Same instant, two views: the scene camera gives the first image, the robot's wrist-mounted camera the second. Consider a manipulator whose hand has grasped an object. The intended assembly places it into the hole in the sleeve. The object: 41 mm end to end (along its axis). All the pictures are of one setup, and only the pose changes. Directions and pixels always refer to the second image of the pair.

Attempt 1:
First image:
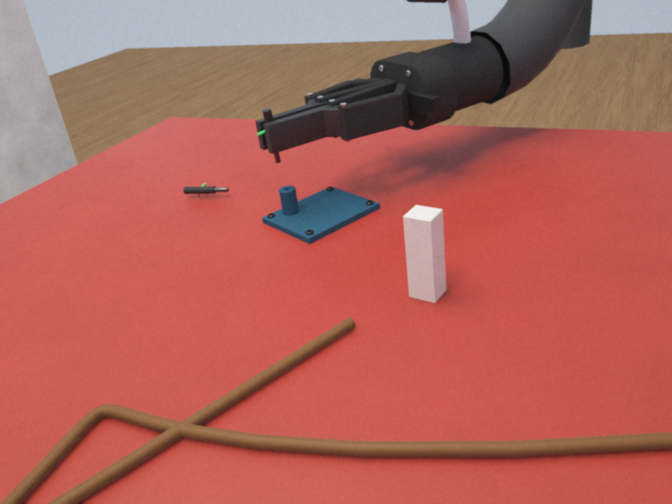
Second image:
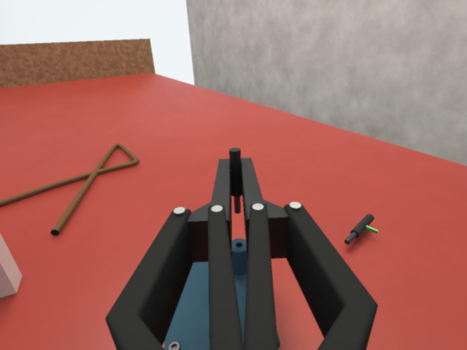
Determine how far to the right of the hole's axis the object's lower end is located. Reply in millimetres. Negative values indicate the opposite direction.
0.0

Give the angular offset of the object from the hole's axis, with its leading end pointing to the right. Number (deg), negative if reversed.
0

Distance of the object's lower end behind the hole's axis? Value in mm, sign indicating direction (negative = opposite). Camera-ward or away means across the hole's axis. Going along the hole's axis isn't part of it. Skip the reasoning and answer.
+3.4
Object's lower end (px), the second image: [237, 212]

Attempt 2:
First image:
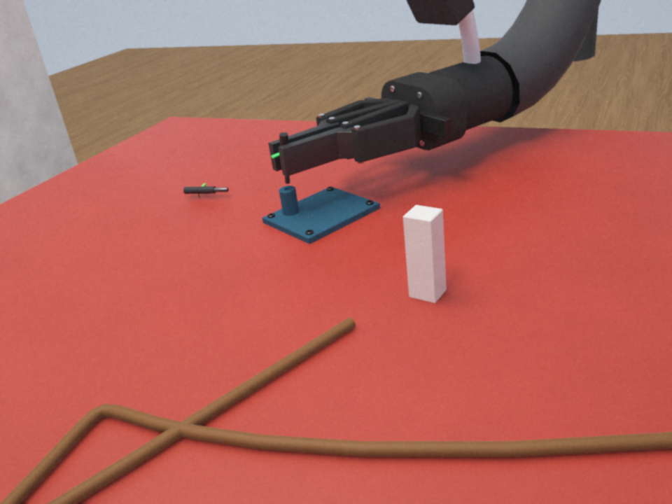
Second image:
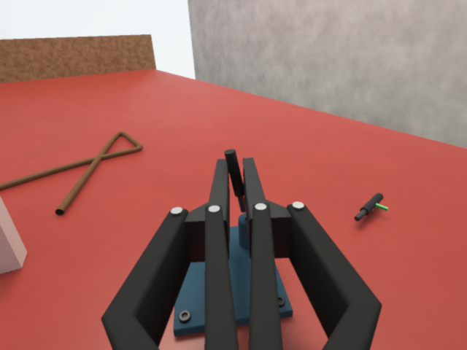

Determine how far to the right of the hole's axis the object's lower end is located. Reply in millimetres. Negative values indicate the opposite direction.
-2.7

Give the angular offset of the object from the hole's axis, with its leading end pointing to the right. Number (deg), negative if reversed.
+10

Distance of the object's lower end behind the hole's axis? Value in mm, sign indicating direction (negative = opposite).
-0.1
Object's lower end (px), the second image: [244, 210]

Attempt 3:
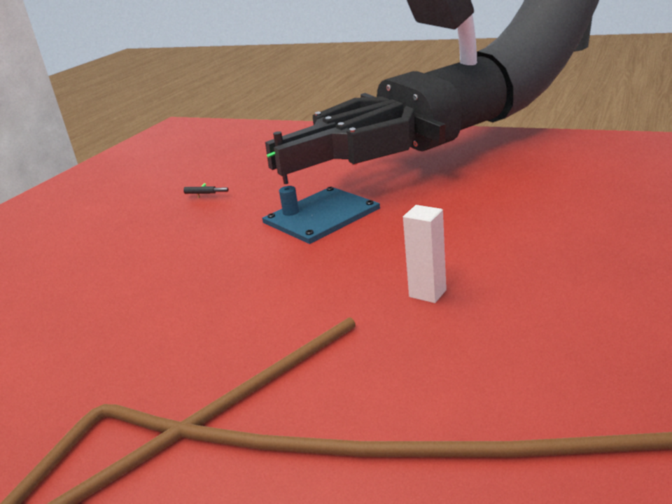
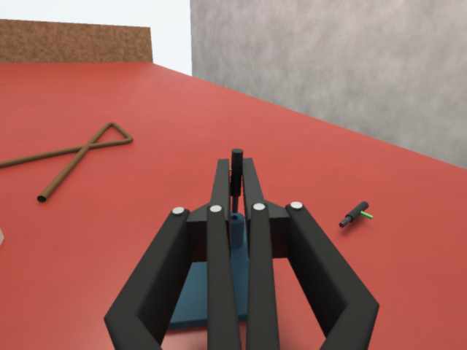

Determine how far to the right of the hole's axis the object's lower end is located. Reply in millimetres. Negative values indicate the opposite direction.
0.0

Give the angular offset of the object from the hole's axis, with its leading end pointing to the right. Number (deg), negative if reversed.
0

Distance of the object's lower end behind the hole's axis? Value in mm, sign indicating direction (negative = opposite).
0.0
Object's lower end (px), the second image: [234, 211]

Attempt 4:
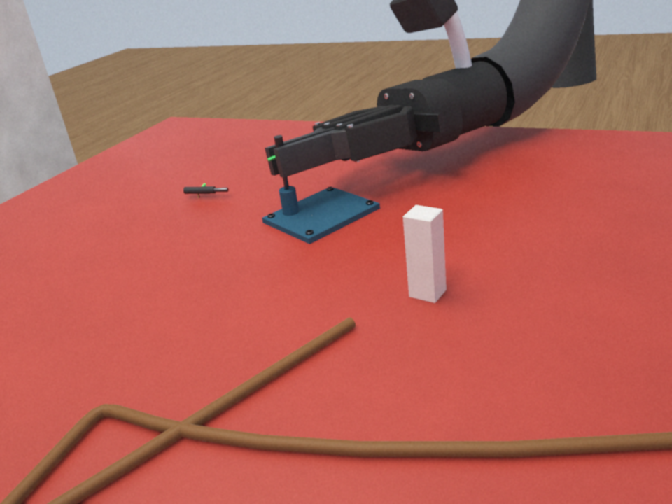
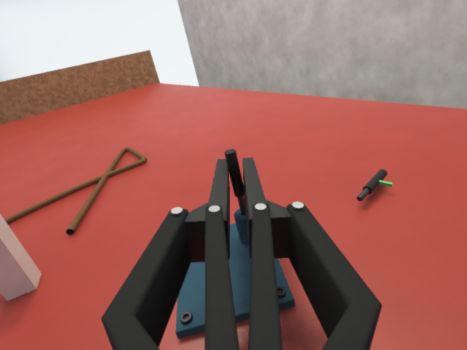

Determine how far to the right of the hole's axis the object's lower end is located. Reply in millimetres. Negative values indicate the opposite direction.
+0.1

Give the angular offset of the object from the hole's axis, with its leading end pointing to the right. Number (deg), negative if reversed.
0

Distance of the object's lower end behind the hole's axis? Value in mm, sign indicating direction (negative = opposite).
0.0
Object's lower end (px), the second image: [243, 210]

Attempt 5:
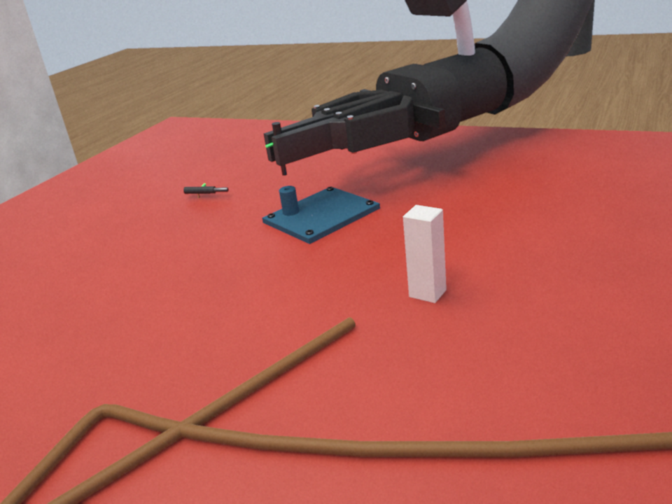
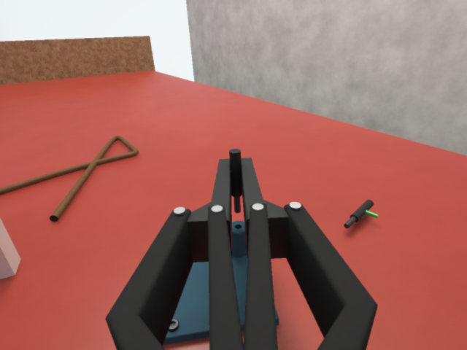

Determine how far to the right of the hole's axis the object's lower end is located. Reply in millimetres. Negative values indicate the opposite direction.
0.0

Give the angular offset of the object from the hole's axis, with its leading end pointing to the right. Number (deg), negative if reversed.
0

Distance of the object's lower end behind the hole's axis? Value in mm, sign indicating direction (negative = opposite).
0.0
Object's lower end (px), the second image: [237, 211]

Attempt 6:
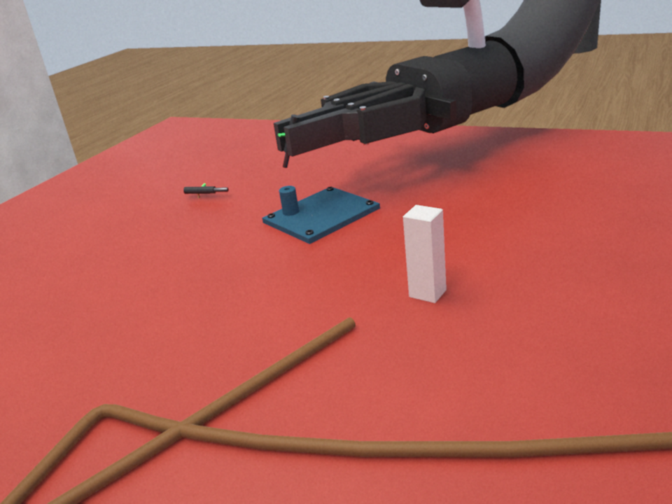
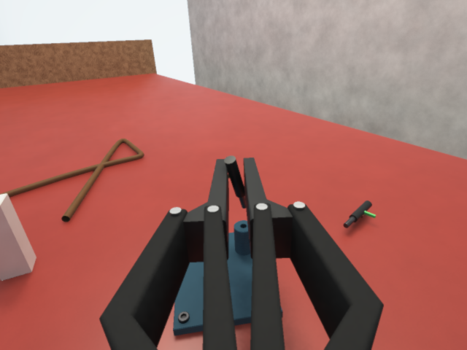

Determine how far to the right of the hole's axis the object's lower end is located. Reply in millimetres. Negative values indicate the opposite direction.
+1.2

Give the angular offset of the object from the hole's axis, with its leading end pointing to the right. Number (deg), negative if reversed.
+10

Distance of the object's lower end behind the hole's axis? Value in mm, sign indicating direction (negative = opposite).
-1.9
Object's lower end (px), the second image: [244, 206]
